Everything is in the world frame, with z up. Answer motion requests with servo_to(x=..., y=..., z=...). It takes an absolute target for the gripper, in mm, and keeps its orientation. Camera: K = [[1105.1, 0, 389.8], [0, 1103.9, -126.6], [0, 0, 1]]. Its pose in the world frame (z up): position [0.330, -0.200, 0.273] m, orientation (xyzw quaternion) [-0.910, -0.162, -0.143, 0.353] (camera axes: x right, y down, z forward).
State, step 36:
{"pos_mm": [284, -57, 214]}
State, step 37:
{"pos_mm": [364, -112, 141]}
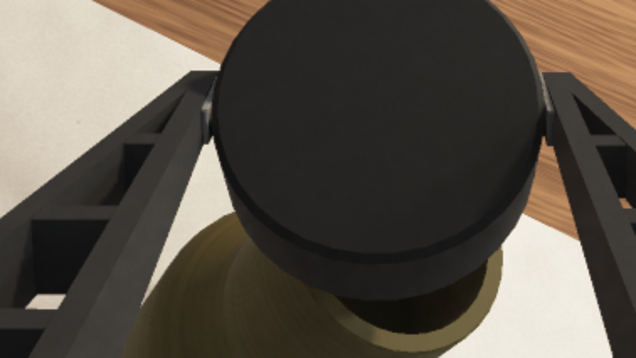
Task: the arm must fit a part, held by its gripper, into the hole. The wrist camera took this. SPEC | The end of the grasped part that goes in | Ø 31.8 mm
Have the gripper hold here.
servo_to(x=364, y=-112, z=141)
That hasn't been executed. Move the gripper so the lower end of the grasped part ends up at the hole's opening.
servo_to(x=369, y=-110, z=135)
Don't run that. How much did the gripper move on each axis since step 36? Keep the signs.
[80, -55, -73]
